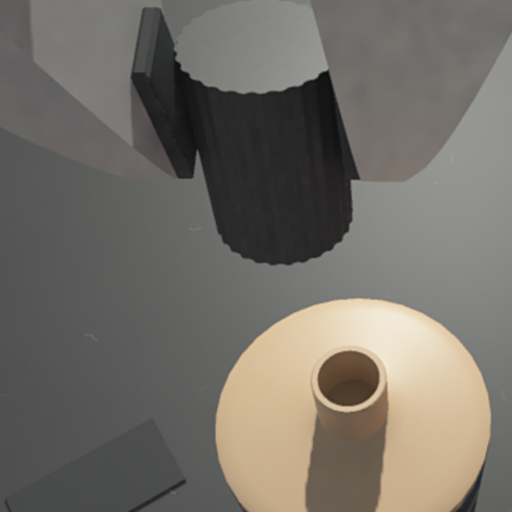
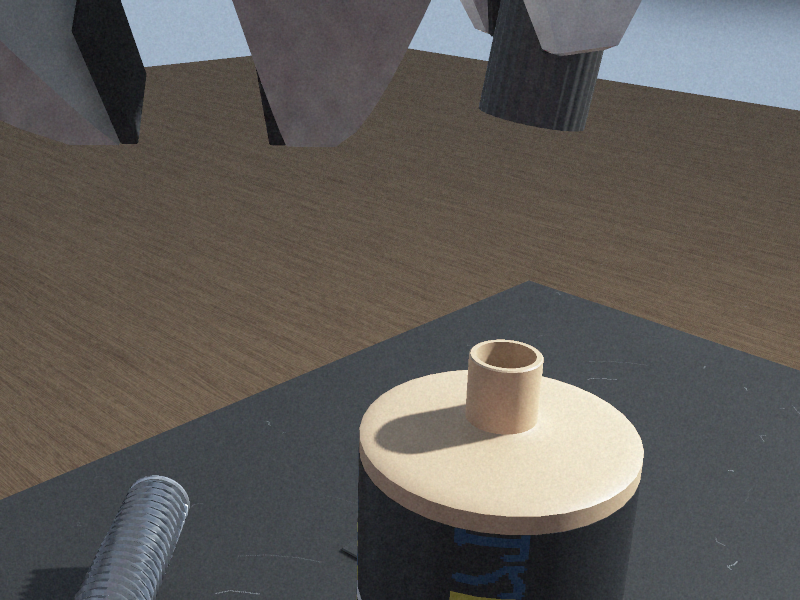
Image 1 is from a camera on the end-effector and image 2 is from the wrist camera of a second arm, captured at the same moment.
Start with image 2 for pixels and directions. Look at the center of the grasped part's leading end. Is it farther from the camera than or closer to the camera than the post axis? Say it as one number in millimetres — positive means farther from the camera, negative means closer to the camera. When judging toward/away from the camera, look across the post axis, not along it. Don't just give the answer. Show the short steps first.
Image 2: leading end at (531, 118), post at (506, 354)
Image 1: leading end at (285, 215), post at (348, 378)
Let g be the gap along the axis, d the offset away from image 2's camera, and s the offset to the right in image 2
s ≈ 0.8 mm
In image 2 it looks 33.8 mm out along the axis: 0.9 g + 0.43 d = 33.8
In image 1 it looks -4.3 mm across the axis (right is positive): -0.8 d + 0.59 s = -4.3
Solving: g = 34.7 mm, d = 6.0 mm
Final answer: 6.0
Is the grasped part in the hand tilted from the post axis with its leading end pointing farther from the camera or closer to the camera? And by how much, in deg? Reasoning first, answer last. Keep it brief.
If it were straight, the grasped part would be seen about 79° from end-on
It's seen about 82° from end-on
Its top leans 82 - 79 = 3° farther from the camera, so its leading end points closer to the camera
Final answer: Closer, 3°
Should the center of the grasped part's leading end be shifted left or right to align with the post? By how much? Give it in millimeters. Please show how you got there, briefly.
Leading end at (531, 118), post at (506, 354)
Gap along the axis ≈ 34.6 mm
Pushed straight on, it lands at (513, 338)
Its miss has a component of 5.4 px right
Scale that way ≈ 6.55 px/mm
Offset = 5.4 / 6.55 = 0.8 mm
Final answer: Left, 0.8 mm
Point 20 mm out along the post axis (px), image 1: (338, 308)
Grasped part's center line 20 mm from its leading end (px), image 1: (262, 63)
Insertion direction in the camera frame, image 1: [-0.03, 0.50, 0.86]
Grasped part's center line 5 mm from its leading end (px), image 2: (539, 83)
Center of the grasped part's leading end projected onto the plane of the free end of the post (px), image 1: (315, 357)
